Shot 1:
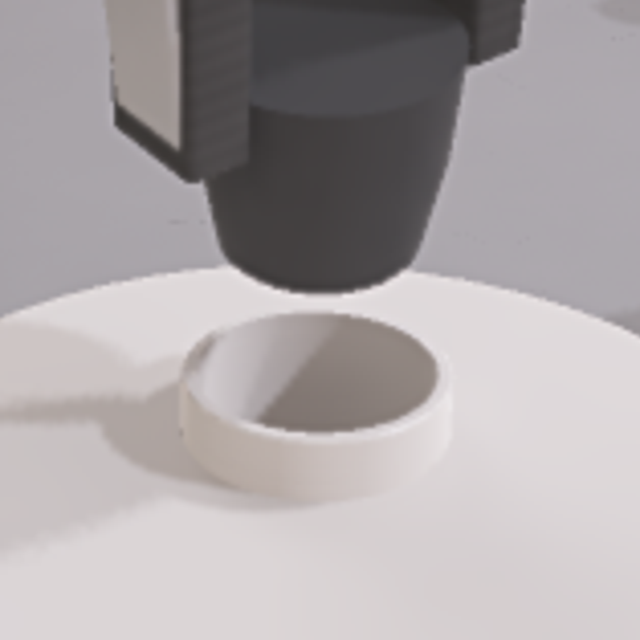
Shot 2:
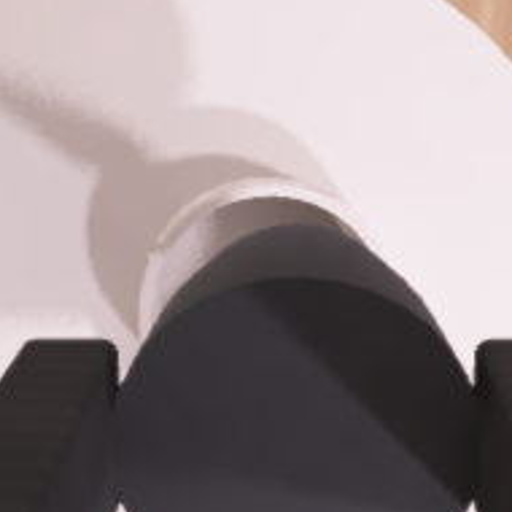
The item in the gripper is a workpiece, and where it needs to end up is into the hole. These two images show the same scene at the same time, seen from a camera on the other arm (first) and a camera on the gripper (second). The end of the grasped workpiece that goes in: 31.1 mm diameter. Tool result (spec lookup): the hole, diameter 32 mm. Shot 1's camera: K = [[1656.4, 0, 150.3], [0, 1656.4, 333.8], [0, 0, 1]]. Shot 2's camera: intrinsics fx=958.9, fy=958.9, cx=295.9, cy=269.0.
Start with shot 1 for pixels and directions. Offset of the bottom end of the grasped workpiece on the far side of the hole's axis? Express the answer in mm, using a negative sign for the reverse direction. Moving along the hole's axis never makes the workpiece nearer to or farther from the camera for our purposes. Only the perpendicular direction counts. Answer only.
2.3

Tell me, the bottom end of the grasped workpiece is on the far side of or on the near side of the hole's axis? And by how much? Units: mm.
far side, 2.3 mm

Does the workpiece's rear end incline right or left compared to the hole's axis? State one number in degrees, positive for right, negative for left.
1

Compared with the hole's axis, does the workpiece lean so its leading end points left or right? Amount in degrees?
left, 1°

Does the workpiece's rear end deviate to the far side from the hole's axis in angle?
no

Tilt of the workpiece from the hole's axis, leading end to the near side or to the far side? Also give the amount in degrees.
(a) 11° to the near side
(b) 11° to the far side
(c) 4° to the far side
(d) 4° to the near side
b

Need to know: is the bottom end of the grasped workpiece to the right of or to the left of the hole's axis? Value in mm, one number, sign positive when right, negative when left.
0.0

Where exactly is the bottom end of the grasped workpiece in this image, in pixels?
(318, 232)

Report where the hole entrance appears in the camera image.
(316, 368)

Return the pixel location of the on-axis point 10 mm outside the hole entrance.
(317, 301)

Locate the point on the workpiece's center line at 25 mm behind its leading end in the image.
(326, 60)

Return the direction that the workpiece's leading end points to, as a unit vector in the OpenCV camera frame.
[0.03, 0.77, 0.64]

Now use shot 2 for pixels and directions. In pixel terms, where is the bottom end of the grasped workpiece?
(296, 332)

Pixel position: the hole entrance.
(270, 314)

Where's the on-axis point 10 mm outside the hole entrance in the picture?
(277, 331)

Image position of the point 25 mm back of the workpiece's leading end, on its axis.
(296, 439)

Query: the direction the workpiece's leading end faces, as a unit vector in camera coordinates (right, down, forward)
[0.00, -0.32, 0.95]

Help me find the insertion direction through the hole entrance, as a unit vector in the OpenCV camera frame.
[-0.11, -0.16, 0.98]

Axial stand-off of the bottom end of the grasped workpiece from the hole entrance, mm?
18.7 mm

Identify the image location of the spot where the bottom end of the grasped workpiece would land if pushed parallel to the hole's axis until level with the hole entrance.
(281, 301)

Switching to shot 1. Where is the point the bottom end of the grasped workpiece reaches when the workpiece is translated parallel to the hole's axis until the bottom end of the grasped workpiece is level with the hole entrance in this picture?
(316, 359)

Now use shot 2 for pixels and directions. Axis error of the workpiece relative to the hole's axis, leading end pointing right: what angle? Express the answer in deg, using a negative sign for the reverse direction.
6

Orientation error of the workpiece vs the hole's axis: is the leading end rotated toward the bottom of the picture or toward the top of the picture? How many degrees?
up, 9°
